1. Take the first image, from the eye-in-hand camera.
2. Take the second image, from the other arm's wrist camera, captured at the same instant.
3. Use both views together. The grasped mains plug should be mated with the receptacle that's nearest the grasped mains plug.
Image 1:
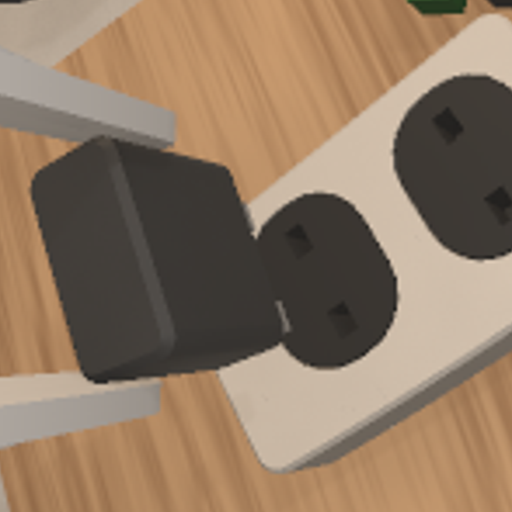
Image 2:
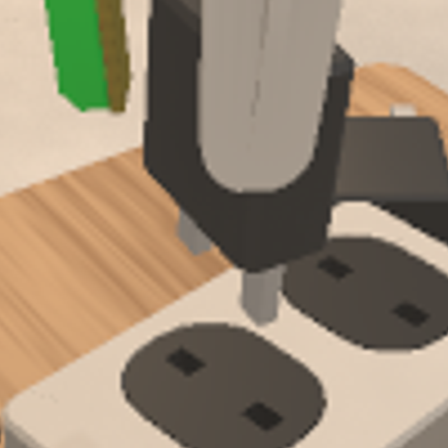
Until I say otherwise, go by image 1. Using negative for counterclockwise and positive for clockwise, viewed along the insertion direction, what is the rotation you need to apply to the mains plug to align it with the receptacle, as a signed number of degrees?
-11.7°
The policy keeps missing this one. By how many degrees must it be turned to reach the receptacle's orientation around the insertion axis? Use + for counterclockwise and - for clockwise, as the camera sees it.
11.7°
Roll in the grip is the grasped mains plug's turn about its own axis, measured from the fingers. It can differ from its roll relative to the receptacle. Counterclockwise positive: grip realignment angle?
-24.6°
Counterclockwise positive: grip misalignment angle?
+24.6°
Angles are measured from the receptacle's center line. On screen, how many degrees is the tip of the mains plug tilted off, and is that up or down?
3.2°, up
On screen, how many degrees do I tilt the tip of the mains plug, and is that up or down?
3.2°, down
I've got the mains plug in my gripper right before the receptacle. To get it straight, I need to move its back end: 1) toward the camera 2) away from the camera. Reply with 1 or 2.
2
